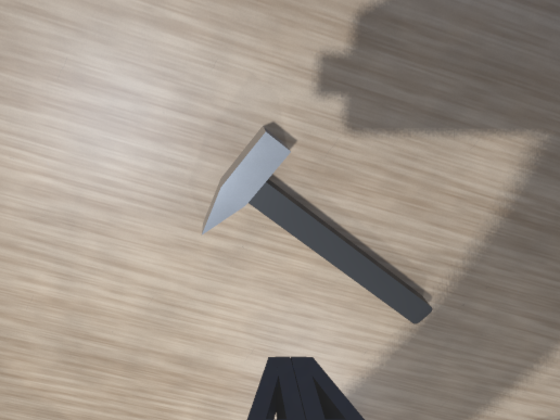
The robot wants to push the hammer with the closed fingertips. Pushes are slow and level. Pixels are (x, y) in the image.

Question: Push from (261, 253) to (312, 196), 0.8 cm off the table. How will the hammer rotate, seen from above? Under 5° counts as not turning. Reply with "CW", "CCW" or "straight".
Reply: CCW
